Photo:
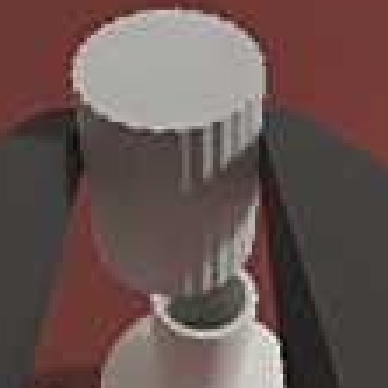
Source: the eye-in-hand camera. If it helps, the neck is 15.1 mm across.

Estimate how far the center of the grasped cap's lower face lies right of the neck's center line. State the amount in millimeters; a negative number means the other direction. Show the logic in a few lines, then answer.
Lower end at [174, 232], neck at [203, 294]
Gap along the axis ≈ 11.6 mm
Pushed straight on, it lands at [173, 284]
Its miss has a component of 30.2 px left
Scale that way ≈ 7.03 px/mm
Offset = 30.2 / 7.03 = 4.3 mm
Answer: -4.3

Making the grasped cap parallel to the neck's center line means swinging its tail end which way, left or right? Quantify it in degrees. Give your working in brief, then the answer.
Lower end at [174, 232]
20 mm back along its center line: [170, 123]
If it were straight, that would be at [175, 122]
The difference has a component of 5.2 px left
At about 8.56 px/mm, that's 5.2 / 8.56 = 0.6 mm
Its tail end leans asin(0.6 / 20) = 2° that way, so its lower end points right
Answer: 2 degrees right

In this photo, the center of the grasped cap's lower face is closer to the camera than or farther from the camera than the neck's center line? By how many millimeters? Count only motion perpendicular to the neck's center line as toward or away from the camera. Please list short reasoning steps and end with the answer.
Lower end at [174, 232], neck at [203, 294]
Gap along the axis ≈ 11.6 mm
Pushed straight on, it lands at [173, 284]
Its miss has a component of 9.5 px farther from the camera
Scale that way ≈ 5.6 px/mm
Offset = 9.5 / 5.6 = 1.7 mm
Answer: 1.7 mm farther

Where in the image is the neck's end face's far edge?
[204, 253]

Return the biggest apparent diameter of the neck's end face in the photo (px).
106

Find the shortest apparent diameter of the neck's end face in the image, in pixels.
84

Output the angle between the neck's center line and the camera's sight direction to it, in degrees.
36

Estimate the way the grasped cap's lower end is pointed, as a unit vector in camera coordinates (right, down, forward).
[0.00, 0.80, 0.60]
